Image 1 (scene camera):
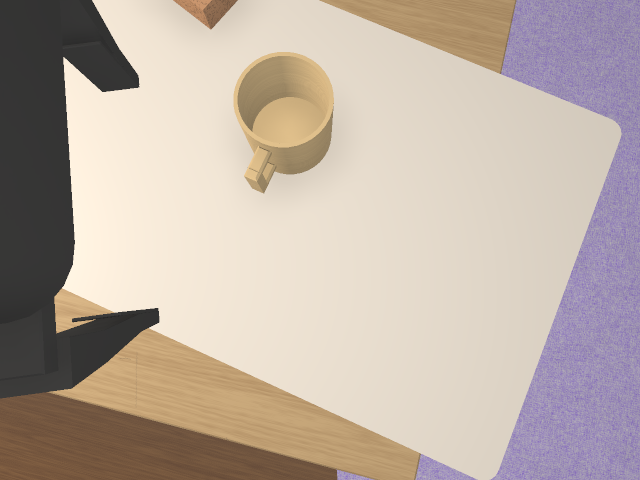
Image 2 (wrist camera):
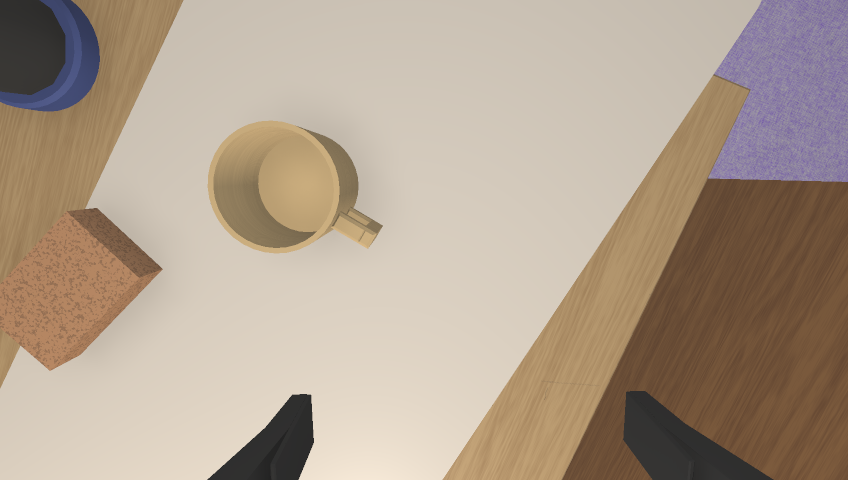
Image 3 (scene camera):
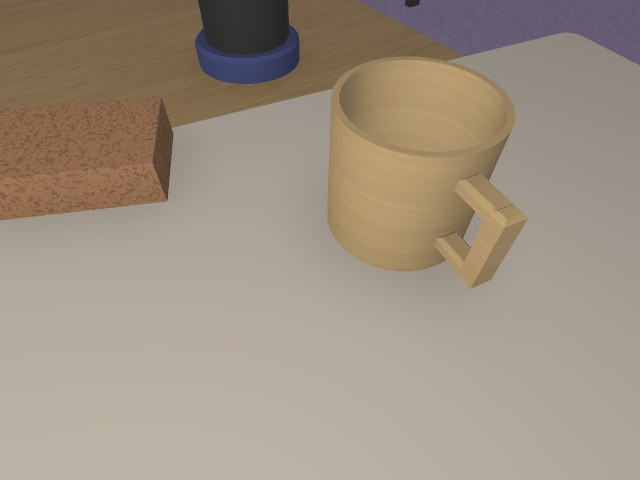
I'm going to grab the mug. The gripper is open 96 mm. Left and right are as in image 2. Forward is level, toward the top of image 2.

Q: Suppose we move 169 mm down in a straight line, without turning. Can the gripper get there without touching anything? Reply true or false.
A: true
